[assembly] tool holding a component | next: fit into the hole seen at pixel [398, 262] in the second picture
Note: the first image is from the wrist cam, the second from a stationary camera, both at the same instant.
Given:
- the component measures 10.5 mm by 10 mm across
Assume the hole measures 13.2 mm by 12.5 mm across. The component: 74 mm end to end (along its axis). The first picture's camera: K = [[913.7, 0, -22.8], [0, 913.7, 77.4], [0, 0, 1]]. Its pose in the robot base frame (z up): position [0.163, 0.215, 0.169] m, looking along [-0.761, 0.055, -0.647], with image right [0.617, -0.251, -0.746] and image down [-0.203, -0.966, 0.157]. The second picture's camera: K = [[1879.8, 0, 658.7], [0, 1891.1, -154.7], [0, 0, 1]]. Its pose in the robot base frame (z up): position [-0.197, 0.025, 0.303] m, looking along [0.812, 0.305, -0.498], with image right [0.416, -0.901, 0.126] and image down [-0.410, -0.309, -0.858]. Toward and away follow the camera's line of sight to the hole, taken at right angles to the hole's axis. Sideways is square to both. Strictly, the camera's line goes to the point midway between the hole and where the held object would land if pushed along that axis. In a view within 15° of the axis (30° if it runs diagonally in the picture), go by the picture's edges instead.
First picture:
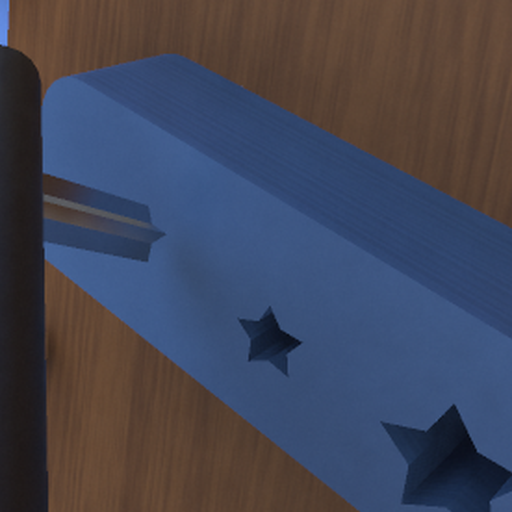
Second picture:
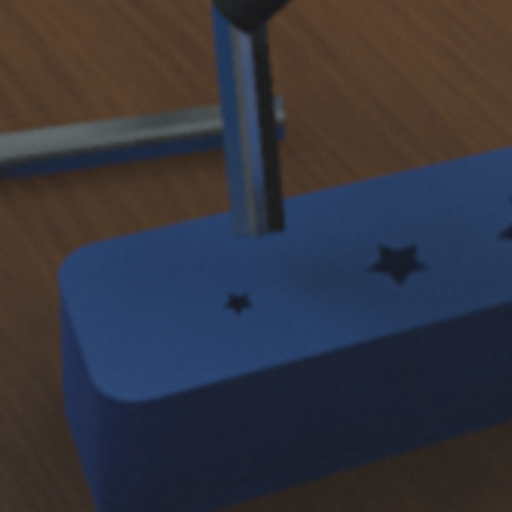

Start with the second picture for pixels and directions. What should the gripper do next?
Tilt the component's rear end 8 degrees to the right and 25 degrees nearer to the camera, pivoting on its tip. Twist it 4 degrees anticlockwise, as seen from its rear end. Shift the component 28 mm to the right and 1 mm further from the camera. Then slide it straight in.
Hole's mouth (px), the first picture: (268, 341)
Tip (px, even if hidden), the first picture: (140, 234)
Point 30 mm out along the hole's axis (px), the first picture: (167, 405)
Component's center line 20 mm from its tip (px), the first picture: (90, 221)
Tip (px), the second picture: (260, 232)
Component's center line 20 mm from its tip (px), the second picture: (251, 134)
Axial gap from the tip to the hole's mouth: 9 mm
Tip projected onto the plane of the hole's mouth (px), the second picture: (259, 264)
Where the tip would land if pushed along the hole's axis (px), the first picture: (168, 222)
